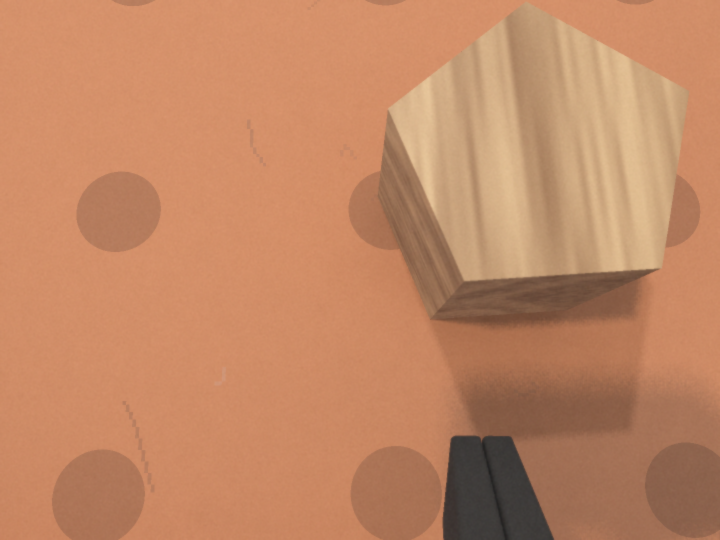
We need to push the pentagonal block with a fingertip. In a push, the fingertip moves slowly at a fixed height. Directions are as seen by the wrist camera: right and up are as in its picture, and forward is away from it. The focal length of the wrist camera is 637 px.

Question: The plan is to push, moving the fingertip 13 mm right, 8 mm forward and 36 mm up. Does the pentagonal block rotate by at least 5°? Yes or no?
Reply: Yes

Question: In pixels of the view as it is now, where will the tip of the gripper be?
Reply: [541, 270]

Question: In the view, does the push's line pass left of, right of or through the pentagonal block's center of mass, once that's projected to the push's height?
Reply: Right of it

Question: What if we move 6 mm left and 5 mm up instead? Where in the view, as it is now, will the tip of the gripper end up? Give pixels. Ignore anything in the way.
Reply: [442, 450]

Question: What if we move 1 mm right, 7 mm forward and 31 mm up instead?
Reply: [473, 296]

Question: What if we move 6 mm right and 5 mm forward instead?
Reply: [502, 474]

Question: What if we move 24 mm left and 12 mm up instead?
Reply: [333, 413]
